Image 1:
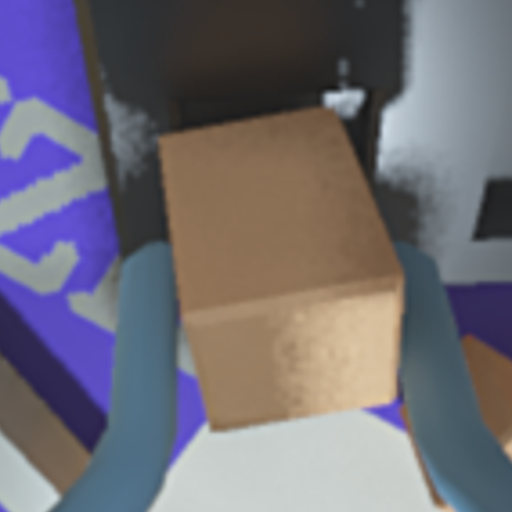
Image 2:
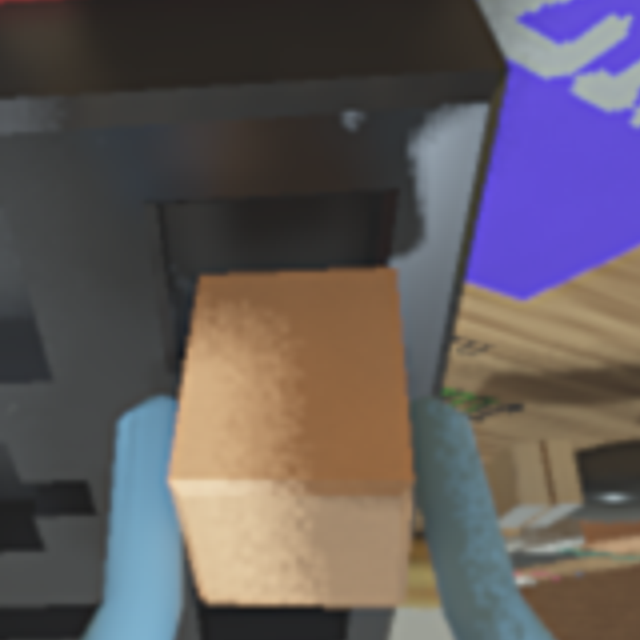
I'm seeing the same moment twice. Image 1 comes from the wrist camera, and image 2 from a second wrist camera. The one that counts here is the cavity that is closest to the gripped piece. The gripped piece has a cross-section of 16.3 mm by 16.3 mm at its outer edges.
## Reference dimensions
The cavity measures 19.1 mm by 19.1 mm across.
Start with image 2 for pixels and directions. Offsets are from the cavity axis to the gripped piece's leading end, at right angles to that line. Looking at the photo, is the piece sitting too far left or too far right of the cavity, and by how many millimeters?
Too far right, 2.4 mm

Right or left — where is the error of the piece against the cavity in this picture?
Right

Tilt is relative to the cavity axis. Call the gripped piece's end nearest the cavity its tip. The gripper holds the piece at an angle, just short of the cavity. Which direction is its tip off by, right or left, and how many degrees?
Right, 6 degrees

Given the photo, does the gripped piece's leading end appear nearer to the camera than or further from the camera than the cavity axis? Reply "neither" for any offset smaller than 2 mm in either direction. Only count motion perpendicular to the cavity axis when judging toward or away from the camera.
further

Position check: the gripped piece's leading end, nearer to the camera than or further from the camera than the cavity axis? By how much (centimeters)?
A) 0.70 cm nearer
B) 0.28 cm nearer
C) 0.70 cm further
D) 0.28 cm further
D

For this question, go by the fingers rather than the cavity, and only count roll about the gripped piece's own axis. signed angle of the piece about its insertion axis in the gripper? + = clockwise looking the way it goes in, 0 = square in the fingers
-8°

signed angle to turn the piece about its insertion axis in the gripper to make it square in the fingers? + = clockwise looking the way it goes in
+8°

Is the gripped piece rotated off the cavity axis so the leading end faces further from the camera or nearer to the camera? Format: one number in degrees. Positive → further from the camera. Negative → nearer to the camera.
1

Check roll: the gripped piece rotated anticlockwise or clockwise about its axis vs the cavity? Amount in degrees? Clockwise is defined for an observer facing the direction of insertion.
4° anticlockwise
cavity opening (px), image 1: (276, 178)
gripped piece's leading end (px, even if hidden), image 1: (252, 181)
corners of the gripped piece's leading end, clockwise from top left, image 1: (167, 137), (323, 108), (327, 221), (190, 245)
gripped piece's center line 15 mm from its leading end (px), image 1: (281, 294)
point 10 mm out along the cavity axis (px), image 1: (284, 245)
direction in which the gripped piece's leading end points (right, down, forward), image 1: [-0.11, -0.68, 0.72]
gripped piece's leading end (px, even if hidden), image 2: (302, 335)
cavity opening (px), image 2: (271, 290)
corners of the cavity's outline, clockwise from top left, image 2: (156, 212), (385, 199), (368, 357), (175, 367)
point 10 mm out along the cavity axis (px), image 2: (278, 371)
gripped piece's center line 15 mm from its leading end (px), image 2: (298, 468)
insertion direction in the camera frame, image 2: [-0.01, -0.74, 0.67]
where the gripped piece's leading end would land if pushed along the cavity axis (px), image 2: (299, 309)
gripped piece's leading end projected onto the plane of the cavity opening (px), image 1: (250, 160)
